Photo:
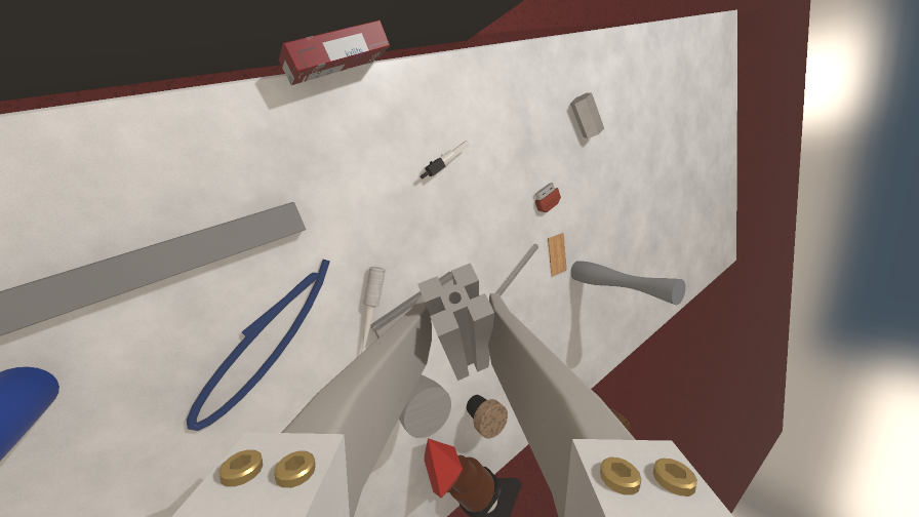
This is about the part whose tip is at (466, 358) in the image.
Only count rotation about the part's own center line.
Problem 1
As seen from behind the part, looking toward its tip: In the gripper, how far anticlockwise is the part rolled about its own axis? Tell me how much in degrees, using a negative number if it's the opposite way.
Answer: 23
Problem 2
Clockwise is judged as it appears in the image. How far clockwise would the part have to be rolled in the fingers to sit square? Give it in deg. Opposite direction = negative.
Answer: 23
